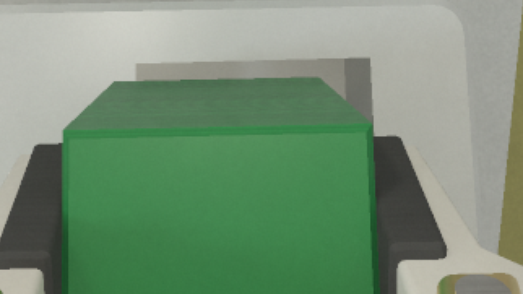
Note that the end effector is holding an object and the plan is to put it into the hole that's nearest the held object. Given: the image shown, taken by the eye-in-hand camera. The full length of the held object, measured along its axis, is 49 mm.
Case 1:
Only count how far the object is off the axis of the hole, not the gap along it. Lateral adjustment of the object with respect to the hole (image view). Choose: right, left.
Right
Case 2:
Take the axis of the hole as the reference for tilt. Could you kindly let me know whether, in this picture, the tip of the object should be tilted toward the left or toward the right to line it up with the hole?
The tip should be tilted toward the left.
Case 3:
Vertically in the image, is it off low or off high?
High
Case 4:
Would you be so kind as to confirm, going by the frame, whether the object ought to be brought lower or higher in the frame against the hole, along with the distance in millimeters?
Lower, 1.0 mm
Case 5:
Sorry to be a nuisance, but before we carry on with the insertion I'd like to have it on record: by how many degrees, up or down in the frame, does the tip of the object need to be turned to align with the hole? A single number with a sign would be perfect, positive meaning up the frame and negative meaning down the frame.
-2°
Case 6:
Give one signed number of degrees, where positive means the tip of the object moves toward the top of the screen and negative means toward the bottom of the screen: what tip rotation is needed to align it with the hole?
-2
